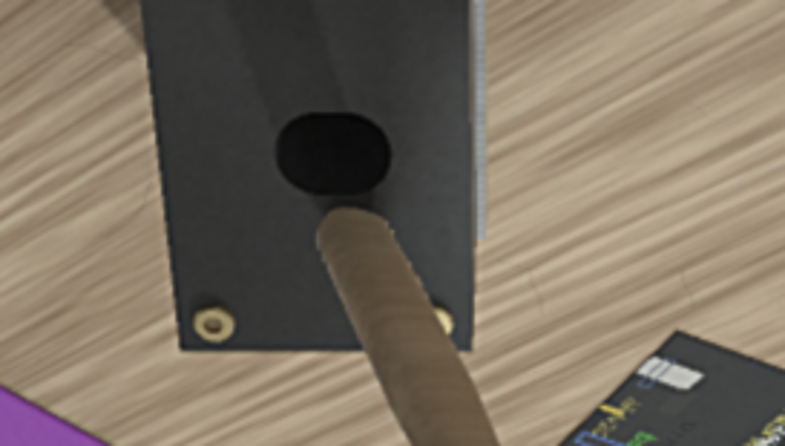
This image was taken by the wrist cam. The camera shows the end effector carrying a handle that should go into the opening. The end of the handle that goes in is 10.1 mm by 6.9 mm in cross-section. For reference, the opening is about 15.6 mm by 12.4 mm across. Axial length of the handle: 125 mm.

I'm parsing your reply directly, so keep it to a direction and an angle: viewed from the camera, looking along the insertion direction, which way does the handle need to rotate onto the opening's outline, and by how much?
counterclockwise 14.6°
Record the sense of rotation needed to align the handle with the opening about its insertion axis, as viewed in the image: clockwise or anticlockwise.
anticlockwise
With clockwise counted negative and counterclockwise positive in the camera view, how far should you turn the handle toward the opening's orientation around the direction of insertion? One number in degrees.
+14.6°
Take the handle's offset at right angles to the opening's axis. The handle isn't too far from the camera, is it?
Yes, it is.
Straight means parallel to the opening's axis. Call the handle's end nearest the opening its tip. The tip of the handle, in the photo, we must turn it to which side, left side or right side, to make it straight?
right
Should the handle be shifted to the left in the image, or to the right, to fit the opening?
It should be shifted to the left.
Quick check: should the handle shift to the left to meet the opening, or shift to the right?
It should shift to the left.
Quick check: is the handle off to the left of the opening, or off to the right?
It's off to the right.
